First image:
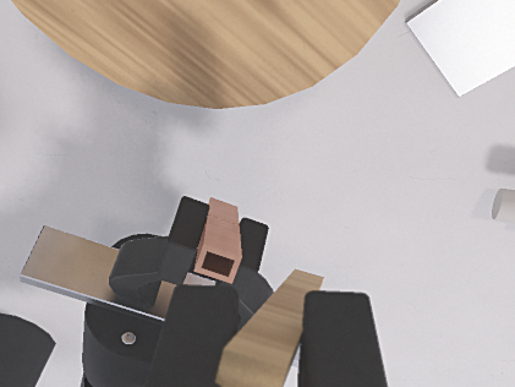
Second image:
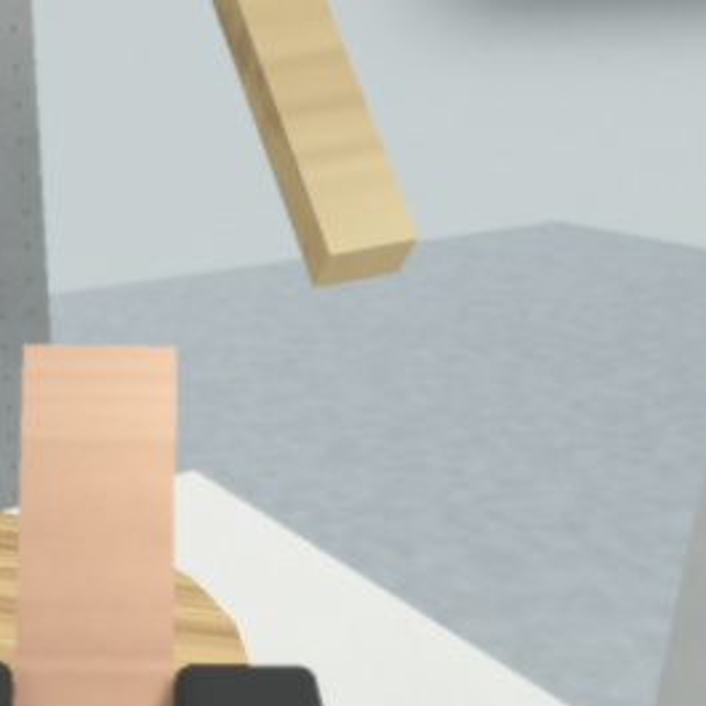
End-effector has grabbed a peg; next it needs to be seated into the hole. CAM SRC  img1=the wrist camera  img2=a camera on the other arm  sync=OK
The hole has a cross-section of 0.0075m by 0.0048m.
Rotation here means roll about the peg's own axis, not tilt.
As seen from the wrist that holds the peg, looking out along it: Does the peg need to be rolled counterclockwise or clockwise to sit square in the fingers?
counterclockwise

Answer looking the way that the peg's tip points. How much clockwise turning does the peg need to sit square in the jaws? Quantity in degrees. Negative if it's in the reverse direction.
-12.5
